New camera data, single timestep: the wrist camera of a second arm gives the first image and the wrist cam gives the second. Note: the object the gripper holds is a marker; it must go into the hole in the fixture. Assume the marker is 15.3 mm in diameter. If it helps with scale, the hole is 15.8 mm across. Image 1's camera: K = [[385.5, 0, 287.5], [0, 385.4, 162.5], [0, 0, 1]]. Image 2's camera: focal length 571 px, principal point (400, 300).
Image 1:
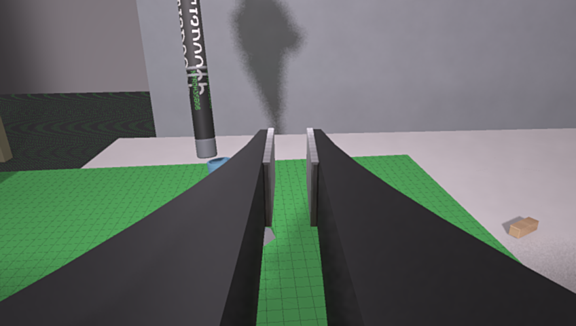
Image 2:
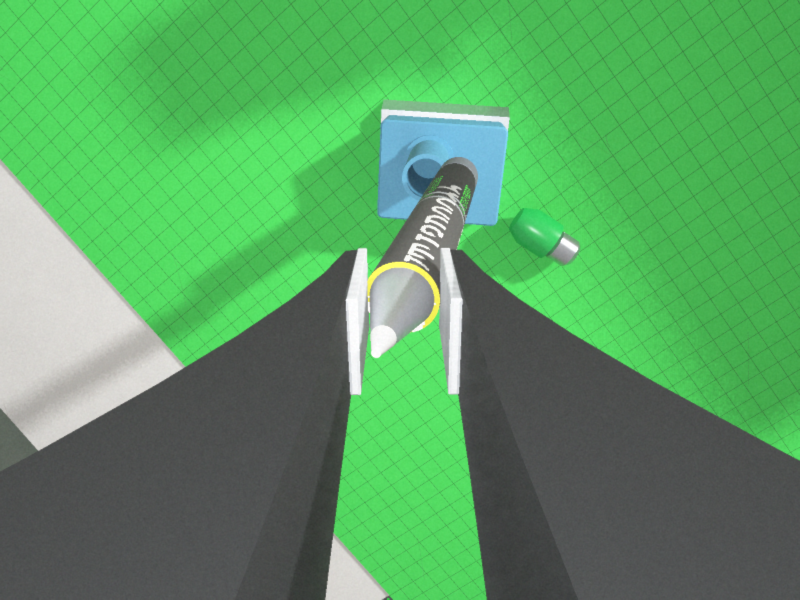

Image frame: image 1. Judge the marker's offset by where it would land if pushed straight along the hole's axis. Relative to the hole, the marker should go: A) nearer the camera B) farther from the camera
B
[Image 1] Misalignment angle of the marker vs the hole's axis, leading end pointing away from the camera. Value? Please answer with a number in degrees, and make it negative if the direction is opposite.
-4.6
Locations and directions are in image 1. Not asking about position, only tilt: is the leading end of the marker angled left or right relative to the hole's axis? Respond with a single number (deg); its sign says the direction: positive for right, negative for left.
-4.2
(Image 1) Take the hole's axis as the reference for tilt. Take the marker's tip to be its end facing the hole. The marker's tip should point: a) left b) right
b
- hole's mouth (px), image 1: (218, 160)
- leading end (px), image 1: (207, 156)
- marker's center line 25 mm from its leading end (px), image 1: (203, 123)
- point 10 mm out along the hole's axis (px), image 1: (216, 148)
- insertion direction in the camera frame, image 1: [0.13, 0.95, 0.28]
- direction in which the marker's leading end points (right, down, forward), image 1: [0.08, 0.98, 0.19]
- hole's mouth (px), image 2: (425, 178)
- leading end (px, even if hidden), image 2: (458, 176)
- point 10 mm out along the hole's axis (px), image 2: (424, 183)
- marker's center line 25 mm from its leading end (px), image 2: (451, 190)
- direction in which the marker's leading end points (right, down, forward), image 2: [0.19, -0.40, 0.90]
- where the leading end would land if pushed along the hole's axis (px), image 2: (458, 172)
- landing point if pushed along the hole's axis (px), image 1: (209, 165)
